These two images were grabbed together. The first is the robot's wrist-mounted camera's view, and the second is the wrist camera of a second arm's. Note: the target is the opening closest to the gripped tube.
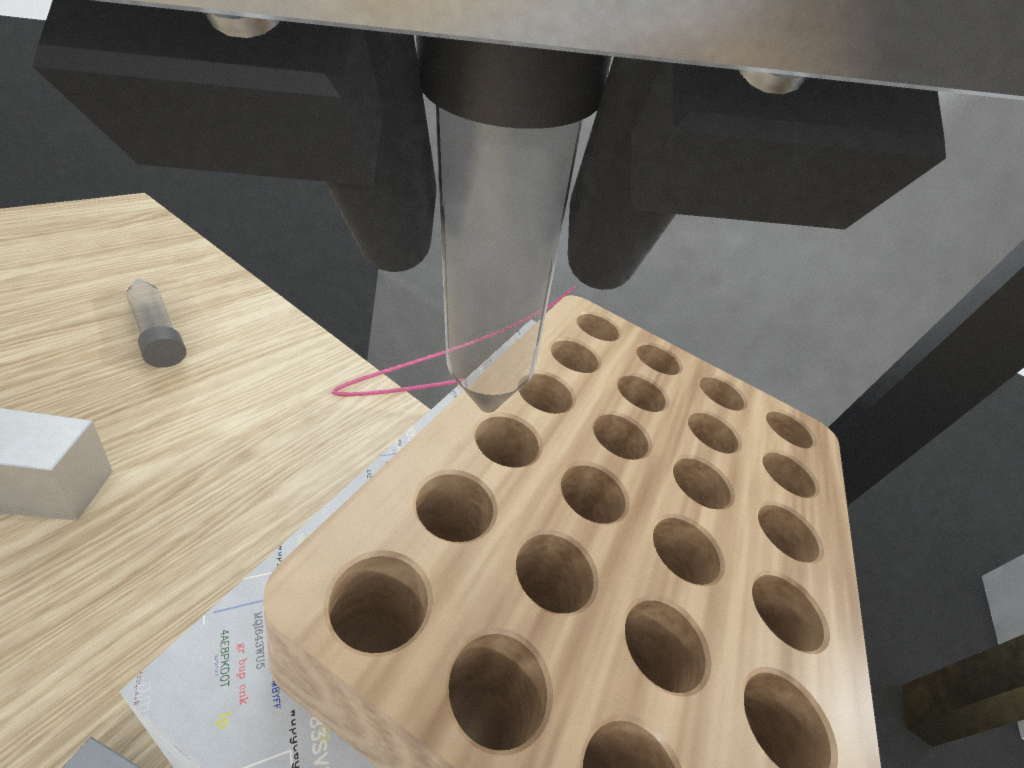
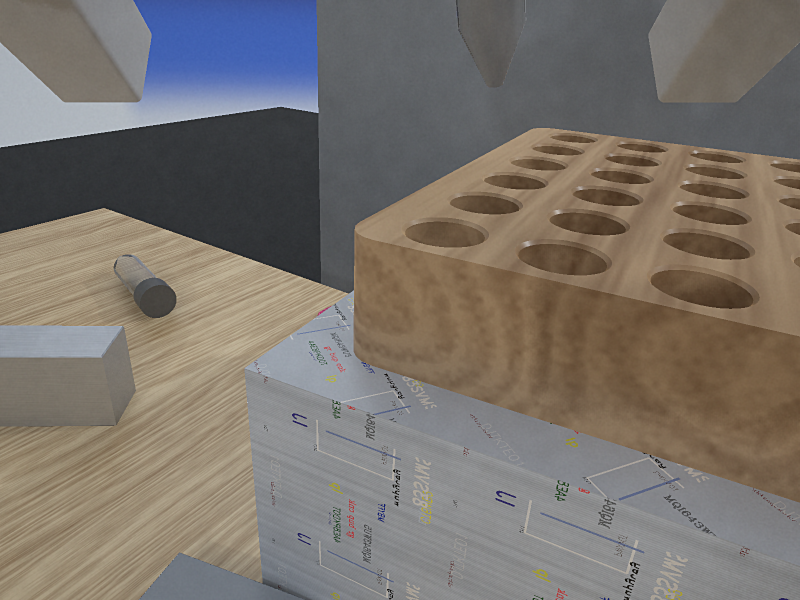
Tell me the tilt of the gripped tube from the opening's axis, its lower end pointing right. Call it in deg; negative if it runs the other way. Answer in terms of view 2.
9

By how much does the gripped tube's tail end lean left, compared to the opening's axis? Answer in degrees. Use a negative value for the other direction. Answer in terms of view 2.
9

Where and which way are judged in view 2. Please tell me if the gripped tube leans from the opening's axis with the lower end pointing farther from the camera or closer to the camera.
farther

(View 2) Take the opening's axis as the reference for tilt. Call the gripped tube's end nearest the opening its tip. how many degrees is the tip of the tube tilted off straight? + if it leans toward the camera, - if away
-14°

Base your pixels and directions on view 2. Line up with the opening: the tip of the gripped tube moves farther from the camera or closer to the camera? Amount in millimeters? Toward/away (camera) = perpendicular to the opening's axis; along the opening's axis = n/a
closer, 5.3 mm

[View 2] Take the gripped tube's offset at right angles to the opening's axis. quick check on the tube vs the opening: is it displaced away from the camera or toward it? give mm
away from the camera, 5.3 mm

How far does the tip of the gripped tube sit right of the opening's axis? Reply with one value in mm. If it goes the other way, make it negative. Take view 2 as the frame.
-0.9

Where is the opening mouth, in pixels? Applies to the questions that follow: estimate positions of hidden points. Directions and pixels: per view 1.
(456, 504)

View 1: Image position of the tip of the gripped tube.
(488, 404)

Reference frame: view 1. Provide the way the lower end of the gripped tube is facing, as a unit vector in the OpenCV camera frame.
[-0.08, 0.60, 0.79]

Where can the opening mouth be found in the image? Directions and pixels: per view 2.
(484, 202)

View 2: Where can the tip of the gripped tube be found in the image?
(494, 84)

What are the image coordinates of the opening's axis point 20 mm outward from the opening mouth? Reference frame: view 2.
(491, 144)

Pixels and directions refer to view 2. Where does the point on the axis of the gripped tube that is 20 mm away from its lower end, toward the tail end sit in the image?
(491, 20)

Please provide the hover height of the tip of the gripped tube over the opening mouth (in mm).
38.4 mm

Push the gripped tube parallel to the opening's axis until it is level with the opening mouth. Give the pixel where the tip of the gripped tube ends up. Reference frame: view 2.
(482, 197)

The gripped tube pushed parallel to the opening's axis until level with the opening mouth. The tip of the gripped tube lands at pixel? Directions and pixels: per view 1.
(457, 489)

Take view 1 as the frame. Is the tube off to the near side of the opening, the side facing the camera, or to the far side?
far

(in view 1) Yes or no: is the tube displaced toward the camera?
No

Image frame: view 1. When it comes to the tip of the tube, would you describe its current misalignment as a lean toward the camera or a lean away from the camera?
Away
